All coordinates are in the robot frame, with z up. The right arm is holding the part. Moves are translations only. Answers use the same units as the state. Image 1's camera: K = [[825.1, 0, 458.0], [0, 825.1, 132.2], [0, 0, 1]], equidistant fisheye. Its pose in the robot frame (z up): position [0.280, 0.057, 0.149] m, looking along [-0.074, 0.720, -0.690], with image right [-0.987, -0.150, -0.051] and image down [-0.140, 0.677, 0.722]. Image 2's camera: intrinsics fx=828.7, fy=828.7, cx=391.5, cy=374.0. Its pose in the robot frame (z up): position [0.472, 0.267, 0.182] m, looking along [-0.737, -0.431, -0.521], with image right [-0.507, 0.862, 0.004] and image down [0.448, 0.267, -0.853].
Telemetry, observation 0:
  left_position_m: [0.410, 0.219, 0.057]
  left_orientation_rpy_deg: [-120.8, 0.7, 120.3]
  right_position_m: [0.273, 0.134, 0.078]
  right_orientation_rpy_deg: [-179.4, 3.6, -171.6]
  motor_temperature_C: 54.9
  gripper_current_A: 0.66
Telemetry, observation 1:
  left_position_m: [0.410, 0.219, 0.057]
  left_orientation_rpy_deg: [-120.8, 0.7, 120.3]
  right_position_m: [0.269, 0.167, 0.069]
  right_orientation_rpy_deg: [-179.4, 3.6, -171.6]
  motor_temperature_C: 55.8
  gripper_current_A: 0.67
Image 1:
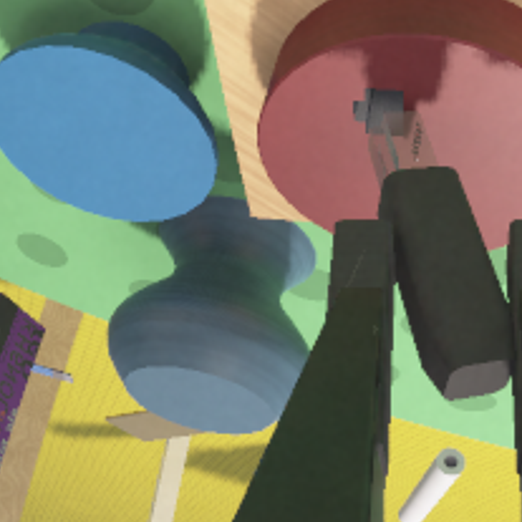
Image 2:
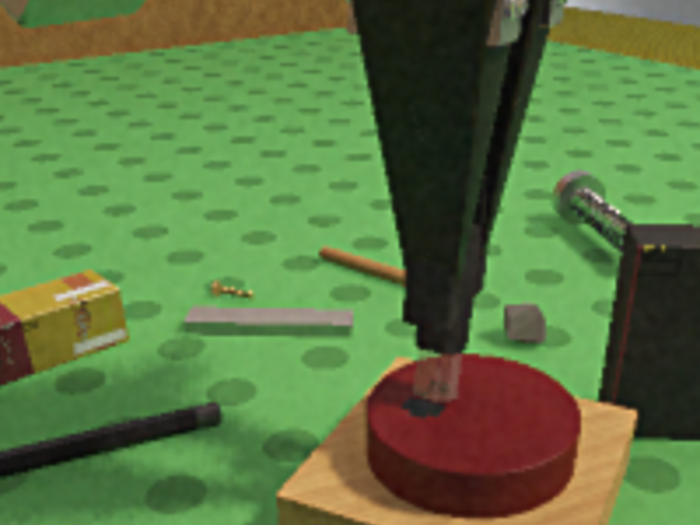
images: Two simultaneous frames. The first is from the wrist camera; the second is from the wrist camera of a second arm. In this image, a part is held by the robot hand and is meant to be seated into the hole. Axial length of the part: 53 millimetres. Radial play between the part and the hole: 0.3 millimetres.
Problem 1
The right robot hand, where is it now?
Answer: [0.269, 0.167, 0.069]
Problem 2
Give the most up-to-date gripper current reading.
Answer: 0.67 A
